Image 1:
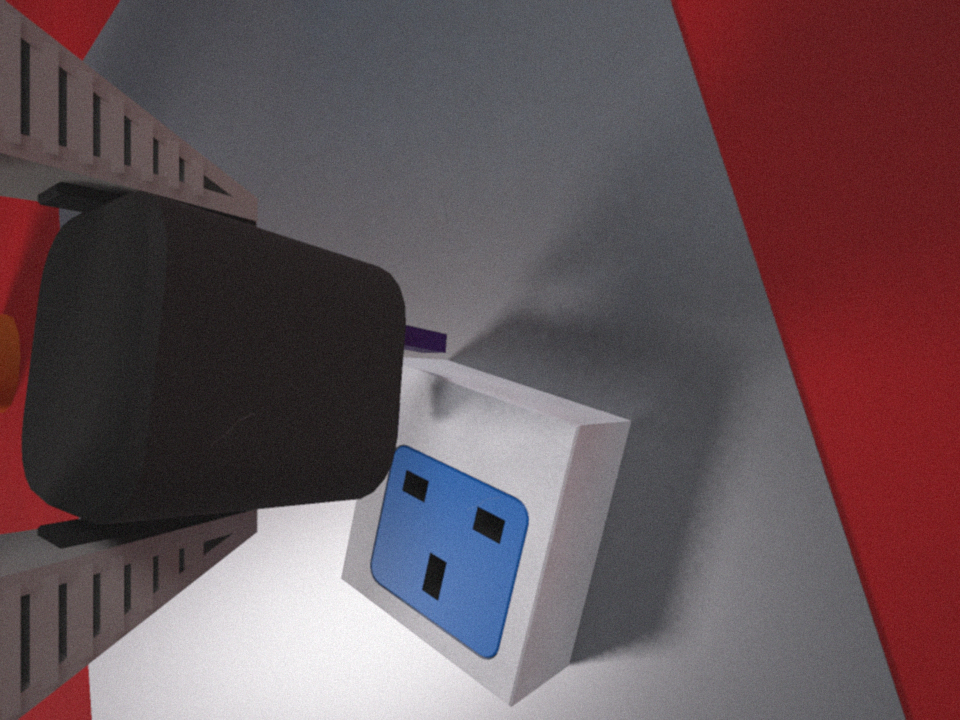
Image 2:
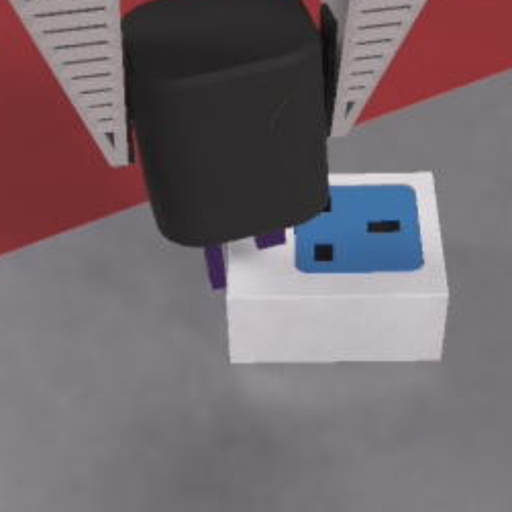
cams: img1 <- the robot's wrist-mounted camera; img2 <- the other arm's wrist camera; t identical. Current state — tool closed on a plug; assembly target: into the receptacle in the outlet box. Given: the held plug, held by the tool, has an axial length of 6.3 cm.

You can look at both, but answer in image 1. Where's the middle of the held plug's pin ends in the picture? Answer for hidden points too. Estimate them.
(396, 387)
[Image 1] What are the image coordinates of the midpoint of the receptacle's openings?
(441, 544)
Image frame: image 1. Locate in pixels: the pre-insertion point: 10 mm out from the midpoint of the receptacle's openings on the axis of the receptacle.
(408, 554)
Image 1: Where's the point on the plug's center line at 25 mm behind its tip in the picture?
(303, 377)
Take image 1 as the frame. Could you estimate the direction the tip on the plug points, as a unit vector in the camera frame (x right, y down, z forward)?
[0.60, 0.10, 0.79]
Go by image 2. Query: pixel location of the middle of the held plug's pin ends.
(243, 250)
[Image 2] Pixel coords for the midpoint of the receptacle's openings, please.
(356, 226)
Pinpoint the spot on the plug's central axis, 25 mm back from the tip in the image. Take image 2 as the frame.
(233, 169)
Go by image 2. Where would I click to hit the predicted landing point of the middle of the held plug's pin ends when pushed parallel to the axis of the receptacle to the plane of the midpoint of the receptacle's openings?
(244, 267)
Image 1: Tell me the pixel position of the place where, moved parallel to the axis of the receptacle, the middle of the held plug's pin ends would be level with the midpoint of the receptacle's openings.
(415, 387)
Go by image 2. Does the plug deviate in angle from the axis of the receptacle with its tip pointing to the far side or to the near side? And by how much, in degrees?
0.1° to the near side
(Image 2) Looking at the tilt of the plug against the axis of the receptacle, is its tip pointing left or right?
Right
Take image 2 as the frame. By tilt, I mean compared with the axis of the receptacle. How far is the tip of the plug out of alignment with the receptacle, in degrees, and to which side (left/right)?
4.1 degrees, right
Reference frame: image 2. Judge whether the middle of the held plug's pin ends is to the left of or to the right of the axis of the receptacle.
Left
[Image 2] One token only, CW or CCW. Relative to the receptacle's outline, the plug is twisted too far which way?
CCW
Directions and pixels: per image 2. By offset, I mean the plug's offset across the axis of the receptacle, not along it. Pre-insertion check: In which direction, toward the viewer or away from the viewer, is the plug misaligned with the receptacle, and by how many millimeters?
Toward the viewer, 17.6 mm
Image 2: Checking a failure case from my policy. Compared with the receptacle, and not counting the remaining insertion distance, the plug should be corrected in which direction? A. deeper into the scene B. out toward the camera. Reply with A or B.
A
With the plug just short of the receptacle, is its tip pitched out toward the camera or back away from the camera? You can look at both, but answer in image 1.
Back away from the camera
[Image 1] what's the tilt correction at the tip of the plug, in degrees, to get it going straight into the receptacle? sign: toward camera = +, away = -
+1.9°
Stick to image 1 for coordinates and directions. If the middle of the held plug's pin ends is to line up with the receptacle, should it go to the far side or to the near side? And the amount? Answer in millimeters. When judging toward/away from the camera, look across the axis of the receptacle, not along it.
2.0 mm to the near side
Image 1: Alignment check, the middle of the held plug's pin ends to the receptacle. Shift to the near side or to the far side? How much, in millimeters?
2.0 mm to the near side
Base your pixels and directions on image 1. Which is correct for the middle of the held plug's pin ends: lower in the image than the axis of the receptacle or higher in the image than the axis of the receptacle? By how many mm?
35.7 mm higher
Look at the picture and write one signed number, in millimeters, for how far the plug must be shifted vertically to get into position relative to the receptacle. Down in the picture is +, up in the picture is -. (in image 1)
+35.7 mm
